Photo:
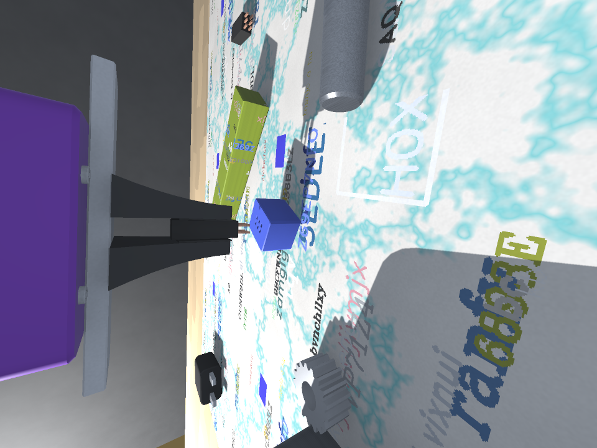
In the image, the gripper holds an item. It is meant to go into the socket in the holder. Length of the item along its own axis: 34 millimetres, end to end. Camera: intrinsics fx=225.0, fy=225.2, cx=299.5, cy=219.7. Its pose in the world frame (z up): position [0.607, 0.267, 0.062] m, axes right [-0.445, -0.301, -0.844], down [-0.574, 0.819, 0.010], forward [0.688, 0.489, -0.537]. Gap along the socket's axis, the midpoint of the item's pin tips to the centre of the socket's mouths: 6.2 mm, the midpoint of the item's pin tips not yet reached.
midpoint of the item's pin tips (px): (247, 228)
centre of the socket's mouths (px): (258, 224)
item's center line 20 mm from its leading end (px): (204, 228)
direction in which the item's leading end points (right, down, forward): [0.85, 0.01, 0.52]
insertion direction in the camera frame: [0.84, -0.01, 0.54]
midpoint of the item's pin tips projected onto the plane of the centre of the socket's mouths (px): (259, 227)
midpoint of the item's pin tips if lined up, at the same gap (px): (246, 224)
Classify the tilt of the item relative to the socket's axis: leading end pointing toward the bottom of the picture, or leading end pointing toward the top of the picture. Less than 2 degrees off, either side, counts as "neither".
neither
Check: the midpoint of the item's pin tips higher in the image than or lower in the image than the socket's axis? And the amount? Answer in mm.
lower, 1.8 mm
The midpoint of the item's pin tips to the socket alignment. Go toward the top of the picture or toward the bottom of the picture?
up
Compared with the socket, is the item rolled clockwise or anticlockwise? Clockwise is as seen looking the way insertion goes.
anticlockwise
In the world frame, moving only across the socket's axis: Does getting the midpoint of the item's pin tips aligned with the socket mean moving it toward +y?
no
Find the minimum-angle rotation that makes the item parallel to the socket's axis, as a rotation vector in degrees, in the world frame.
[0, -2, 0]
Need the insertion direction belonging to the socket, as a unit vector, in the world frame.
[0.00, 0.00, -1.00]
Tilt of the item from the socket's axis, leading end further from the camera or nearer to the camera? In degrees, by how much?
nearer, 1 degree
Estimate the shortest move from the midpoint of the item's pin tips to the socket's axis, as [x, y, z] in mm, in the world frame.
[1.7, -1.0, 0.0]
